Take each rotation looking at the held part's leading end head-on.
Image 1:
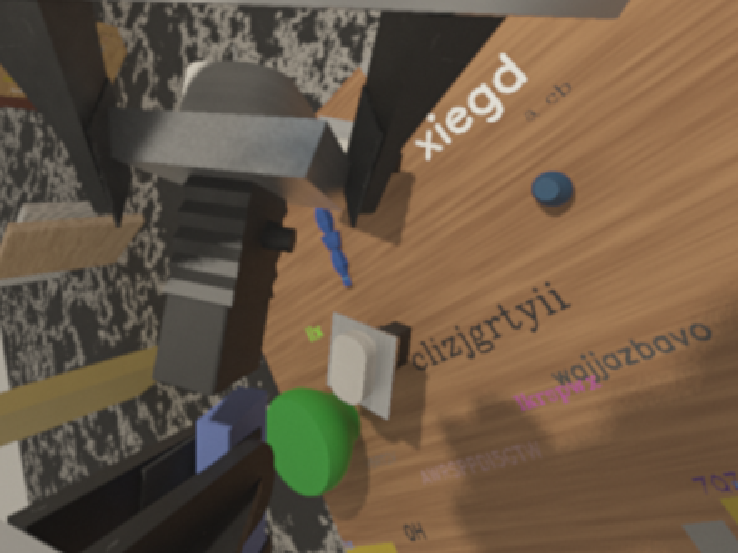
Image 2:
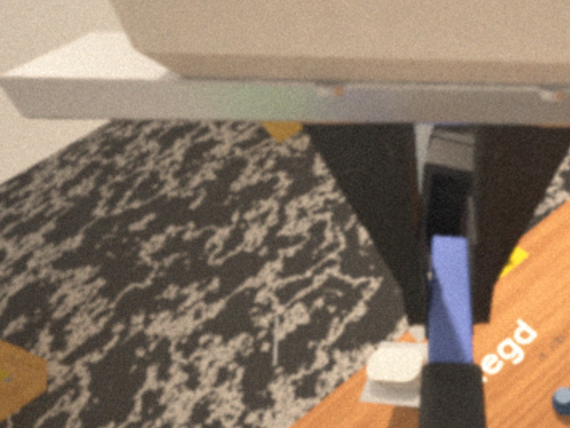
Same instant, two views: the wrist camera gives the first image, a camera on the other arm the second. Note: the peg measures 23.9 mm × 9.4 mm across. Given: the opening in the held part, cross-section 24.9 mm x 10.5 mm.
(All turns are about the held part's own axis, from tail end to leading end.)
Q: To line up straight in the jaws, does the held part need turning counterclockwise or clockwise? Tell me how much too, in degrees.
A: Clockwise, 22.4°
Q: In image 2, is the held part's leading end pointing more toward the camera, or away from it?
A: Toward
